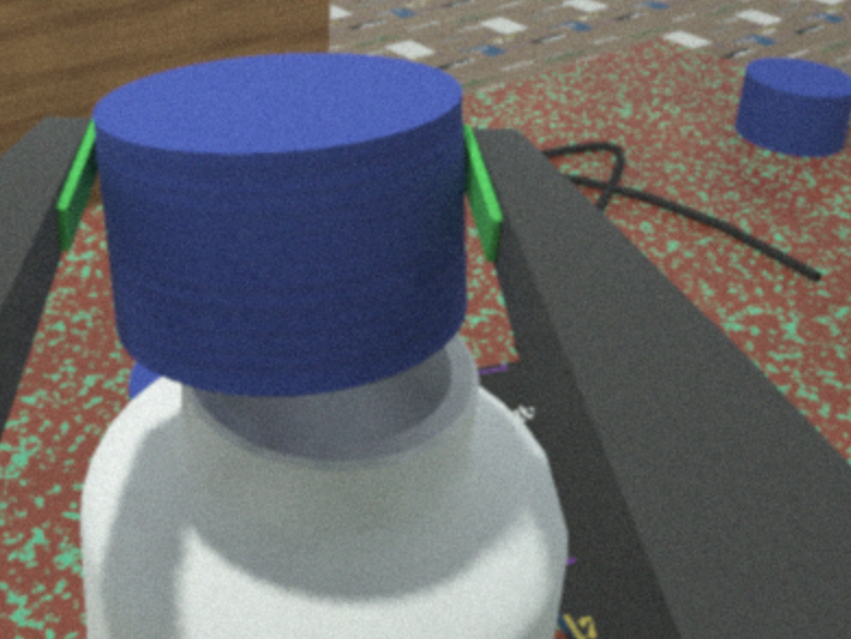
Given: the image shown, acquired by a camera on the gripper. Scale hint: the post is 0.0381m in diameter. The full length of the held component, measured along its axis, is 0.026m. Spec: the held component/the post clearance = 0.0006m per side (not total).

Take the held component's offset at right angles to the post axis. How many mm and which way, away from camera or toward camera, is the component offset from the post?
4.3 mm toward the camera.
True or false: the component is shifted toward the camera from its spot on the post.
True
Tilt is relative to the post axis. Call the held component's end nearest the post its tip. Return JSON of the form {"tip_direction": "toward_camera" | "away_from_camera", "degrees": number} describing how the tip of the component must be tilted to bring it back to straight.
{"tip_direction": "away_from_camera", "degrees": 8}
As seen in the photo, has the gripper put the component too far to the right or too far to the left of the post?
It has put it too far to the left.
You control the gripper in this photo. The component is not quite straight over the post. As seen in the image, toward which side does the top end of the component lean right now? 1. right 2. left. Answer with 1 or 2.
2
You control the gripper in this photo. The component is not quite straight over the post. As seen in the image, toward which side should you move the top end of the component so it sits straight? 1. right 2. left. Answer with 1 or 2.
1
